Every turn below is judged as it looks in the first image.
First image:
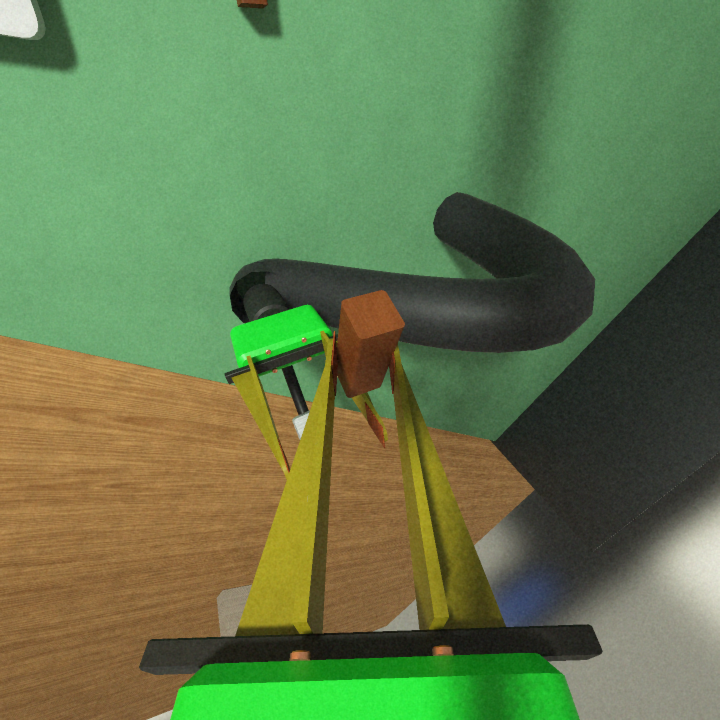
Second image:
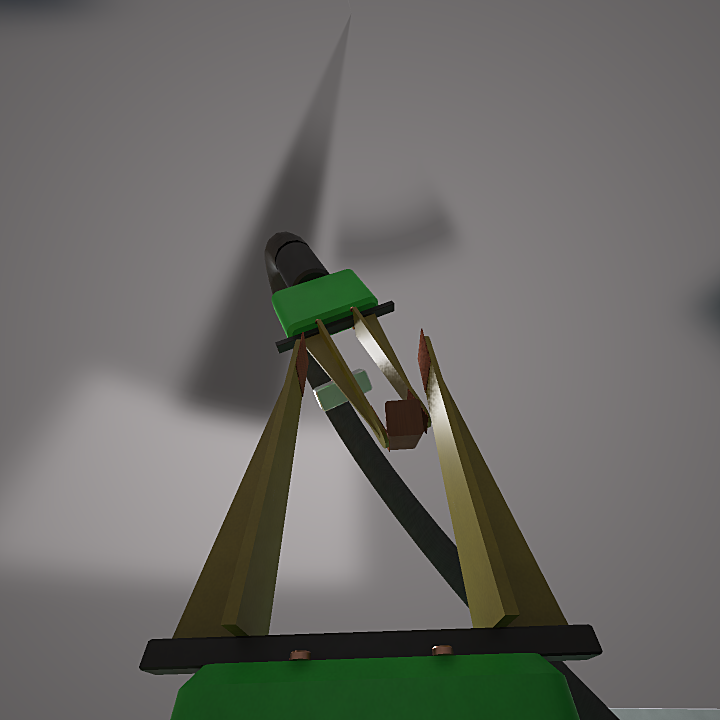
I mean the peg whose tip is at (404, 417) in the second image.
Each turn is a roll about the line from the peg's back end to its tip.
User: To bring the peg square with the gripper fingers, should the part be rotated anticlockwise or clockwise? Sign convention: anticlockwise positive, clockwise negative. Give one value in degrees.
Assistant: -22
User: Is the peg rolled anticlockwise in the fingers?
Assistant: Yes
